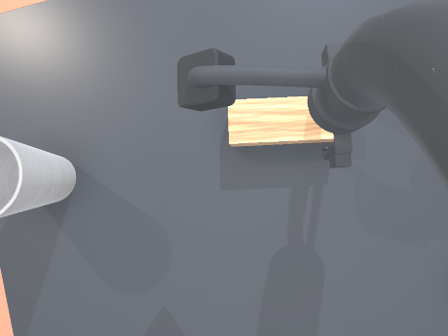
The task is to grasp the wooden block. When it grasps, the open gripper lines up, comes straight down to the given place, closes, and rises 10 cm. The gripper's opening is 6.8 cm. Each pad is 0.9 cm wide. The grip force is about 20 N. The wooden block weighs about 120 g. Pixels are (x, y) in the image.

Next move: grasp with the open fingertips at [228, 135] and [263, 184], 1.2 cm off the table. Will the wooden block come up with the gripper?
No
